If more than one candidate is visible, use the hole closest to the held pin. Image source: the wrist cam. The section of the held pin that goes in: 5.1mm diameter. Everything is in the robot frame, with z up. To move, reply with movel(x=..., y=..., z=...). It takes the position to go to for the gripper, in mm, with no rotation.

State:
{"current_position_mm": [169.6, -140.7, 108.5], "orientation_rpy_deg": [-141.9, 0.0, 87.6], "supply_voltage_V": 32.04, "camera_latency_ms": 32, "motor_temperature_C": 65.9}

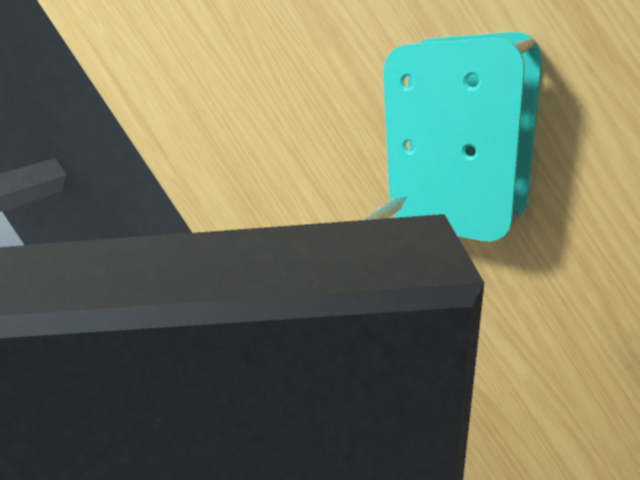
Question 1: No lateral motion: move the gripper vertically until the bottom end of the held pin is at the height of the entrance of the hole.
movel(x=169.6, y=-140.7, z=48.6)
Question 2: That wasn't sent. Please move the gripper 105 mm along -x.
movel(x=64.6, y=-140.7, z=108.5)
